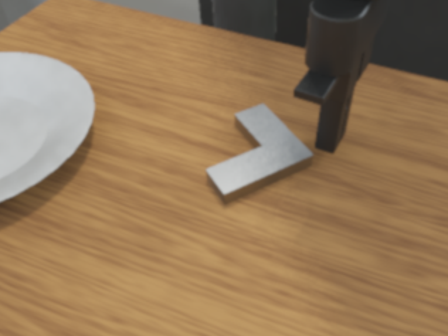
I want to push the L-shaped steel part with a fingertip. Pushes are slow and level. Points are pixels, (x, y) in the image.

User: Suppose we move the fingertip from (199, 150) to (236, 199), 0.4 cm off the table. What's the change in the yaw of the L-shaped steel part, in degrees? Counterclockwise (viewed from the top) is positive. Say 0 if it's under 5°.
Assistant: 37
